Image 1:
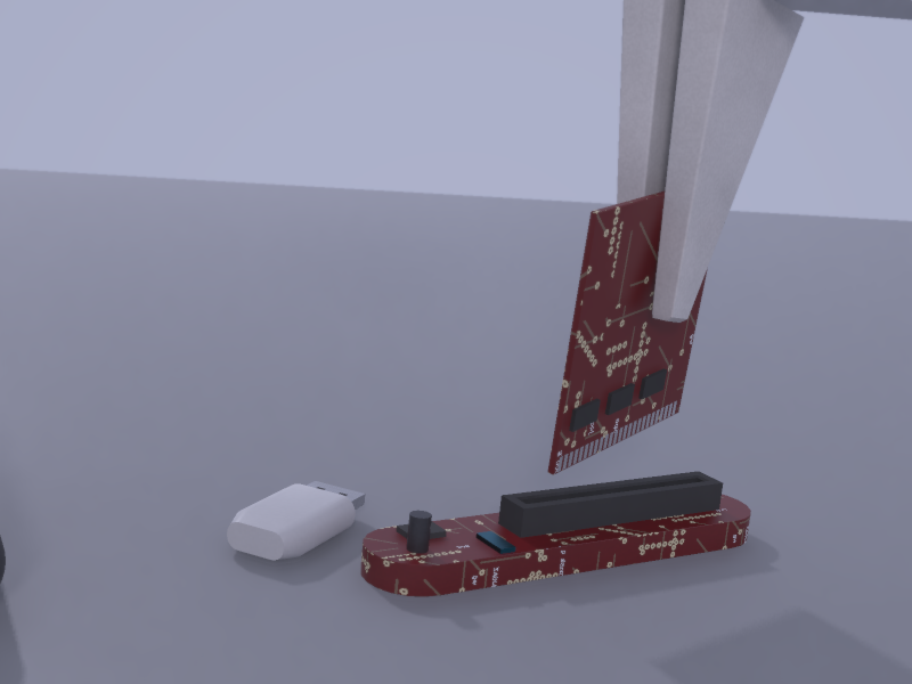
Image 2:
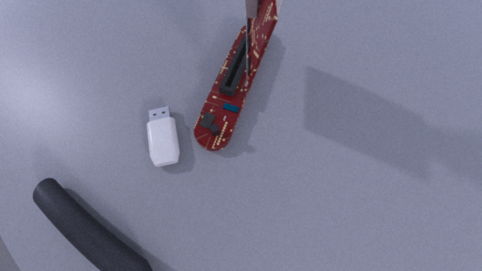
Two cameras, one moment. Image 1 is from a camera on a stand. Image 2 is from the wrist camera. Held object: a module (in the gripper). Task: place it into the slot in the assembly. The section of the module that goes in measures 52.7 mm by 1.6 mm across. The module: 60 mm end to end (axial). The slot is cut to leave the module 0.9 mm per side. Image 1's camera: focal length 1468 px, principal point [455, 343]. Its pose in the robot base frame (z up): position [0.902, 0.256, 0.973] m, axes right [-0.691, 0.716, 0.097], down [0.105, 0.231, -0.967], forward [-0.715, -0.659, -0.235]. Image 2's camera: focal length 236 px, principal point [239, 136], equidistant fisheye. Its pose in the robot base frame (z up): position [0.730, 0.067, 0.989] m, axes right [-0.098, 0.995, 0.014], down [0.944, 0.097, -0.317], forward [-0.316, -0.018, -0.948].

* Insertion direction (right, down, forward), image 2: [-0.01, 0.32, 0.95]

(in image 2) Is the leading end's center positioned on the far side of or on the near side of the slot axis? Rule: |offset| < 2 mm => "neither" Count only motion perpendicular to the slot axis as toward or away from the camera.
Near side

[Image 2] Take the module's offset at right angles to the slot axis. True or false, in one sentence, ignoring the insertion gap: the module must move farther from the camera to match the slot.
True, it must move farther from the camera.

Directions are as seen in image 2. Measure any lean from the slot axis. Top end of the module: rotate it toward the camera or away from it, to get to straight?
Away

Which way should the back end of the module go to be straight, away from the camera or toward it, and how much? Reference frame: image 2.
Away from the camera, 6 degrees.
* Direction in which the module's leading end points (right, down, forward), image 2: [-0.13, 0.22, 0.97]
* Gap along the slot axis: 14 mm

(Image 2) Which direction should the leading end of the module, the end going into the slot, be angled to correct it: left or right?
right

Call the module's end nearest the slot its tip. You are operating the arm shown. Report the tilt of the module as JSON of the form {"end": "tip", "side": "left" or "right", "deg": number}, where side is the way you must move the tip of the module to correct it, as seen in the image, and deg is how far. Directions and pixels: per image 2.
{"end": "tip", "side": "right", "deg": 7}
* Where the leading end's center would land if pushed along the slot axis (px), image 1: [609, 499]
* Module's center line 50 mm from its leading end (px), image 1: [654, 237]
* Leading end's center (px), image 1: [616, 441]
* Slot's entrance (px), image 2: [241, 54]
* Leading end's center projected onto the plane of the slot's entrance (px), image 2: [246, 63]
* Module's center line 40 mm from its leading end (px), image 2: [260, 5]
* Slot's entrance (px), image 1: [616, 488]
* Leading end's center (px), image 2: [247, 49]
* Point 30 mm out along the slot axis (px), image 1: [631, 367]

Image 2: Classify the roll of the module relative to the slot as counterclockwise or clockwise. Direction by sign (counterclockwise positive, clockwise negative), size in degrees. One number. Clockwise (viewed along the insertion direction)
+19

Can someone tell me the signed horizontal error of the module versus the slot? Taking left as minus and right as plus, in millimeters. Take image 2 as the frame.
+3 mm

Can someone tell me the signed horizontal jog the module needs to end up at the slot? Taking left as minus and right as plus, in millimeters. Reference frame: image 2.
-3 mm
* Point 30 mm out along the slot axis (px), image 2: [243, 22]
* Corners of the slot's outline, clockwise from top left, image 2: [251, 27], [256, 28], [230, 86], [224, 85]

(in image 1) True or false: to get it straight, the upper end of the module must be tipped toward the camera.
False
